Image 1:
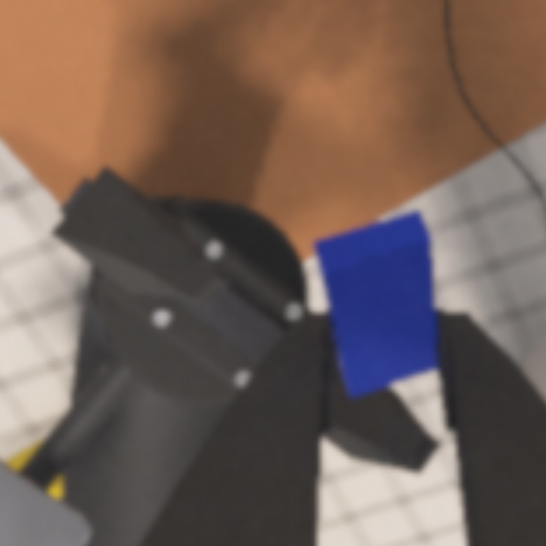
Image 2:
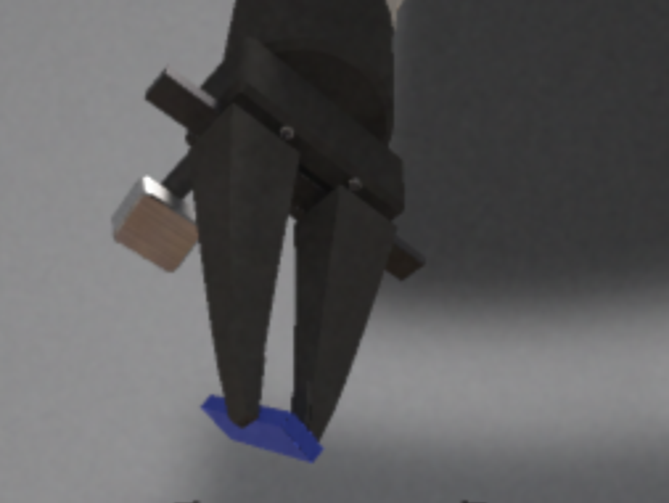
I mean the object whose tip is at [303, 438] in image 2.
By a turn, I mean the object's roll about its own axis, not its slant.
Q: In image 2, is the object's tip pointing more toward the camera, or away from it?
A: Toward
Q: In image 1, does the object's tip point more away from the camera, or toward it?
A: Away
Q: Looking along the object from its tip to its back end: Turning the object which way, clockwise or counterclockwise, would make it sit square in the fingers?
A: Counterclockwise
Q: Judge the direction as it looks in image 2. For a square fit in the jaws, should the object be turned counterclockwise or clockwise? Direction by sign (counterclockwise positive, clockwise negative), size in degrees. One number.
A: 16.8
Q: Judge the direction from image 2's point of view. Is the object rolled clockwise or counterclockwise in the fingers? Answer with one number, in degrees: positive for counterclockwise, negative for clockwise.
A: -16.8
